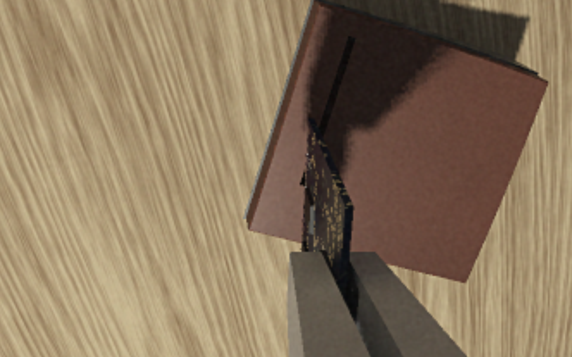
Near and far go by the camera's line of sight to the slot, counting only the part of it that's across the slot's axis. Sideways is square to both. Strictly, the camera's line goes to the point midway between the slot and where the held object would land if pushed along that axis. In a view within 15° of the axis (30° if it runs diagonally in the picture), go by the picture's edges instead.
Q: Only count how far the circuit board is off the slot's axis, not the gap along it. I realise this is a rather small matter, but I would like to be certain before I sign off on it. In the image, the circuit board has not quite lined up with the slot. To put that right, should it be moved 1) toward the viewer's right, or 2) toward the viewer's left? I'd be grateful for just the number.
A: 1
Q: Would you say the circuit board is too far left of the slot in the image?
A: Yes
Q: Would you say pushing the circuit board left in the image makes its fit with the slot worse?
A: Yes
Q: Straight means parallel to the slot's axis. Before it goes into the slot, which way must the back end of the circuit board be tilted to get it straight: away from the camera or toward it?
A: The back end must be tilted 2.2° away from the camera.
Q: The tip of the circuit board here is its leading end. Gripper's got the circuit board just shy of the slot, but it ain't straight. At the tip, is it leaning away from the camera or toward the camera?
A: Away
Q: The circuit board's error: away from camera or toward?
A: Away from the camera.
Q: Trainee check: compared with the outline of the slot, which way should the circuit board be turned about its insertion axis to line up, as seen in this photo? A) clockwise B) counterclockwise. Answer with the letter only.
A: A
